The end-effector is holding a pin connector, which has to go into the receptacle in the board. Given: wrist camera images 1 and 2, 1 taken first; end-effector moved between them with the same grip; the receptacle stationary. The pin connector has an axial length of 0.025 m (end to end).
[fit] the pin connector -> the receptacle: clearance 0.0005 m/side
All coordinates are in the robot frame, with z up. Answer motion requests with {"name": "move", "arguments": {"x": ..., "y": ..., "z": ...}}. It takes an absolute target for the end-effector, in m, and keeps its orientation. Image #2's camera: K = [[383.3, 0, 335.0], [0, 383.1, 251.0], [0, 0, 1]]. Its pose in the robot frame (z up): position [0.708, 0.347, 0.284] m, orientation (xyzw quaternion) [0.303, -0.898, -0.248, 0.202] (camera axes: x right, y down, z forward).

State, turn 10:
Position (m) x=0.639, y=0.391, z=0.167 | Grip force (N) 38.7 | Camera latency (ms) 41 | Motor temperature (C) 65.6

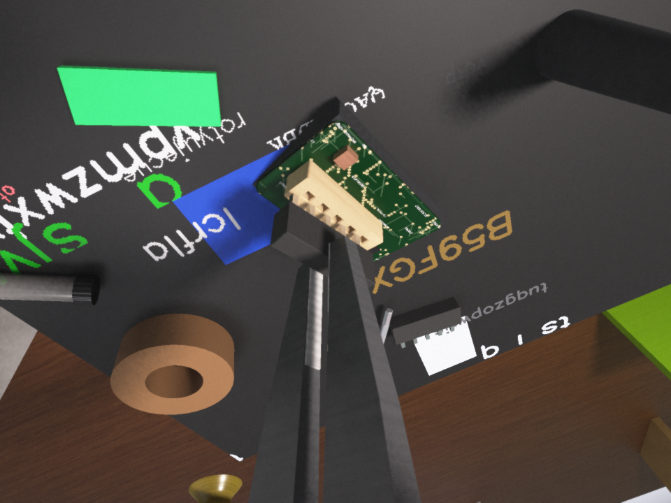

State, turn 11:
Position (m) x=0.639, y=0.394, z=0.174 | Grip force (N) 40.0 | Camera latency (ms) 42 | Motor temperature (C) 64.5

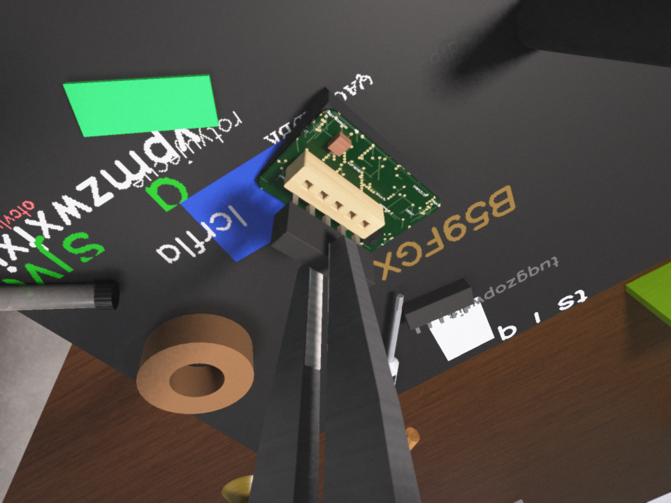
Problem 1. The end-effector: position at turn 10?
x=0.639, y=0.391, z=0.167
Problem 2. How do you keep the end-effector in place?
{"name": "move", "arguments": {"x": 0.639, "y": 0.394, "z": 0.174}}
